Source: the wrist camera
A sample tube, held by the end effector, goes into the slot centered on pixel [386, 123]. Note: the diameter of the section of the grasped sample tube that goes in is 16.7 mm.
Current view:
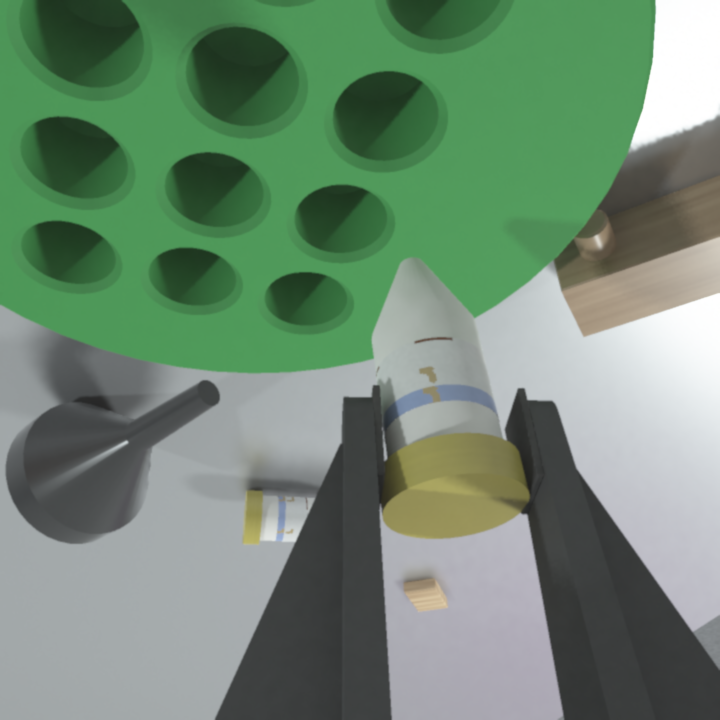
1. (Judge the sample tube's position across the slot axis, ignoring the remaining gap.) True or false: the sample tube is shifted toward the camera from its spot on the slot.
False
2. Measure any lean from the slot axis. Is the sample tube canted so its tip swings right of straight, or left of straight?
Left
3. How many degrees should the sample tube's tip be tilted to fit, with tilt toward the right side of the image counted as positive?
3°
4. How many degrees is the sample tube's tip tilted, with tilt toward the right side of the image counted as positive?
-3°
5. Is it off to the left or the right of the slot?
right
